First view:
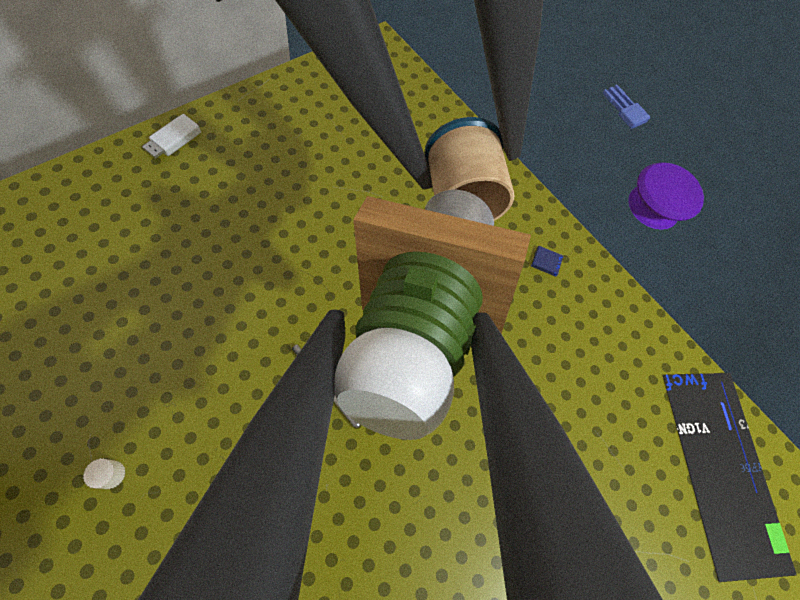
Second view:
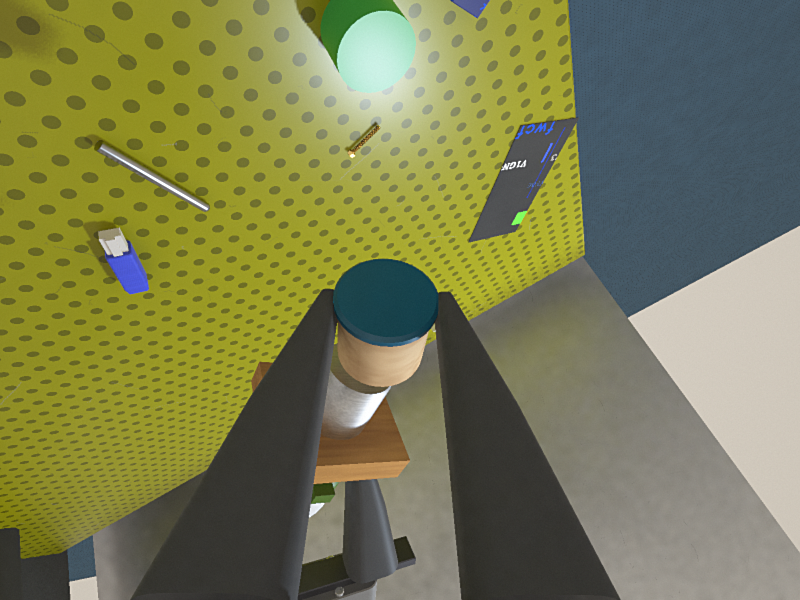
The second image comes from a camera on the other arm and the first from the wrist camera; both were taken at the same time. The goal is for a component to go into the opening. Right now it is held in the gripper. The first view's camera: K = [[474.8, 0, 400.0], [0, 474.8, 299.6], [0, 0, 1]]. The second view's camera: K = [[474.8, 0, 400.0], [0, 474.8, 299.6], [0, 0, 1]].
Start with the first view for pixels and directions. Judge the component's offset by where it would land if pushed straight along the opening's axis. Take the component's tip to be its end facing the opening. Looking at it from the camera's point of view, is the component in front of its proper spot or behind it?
front
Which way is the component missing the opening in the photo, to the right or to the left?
It's missing it to the left.
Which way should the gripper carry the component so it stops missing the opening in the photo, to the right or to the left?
It should carry it to the right.
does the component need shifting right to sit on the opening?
yes
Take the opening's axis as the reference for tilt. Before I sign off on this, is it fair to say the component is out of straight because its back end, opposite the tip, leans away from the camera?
No
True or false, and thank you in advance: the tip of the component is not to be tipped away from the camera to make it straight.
True
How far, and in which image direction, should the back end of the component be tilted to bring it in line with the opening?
21° to the right
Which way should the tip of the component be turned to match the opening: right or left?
Left
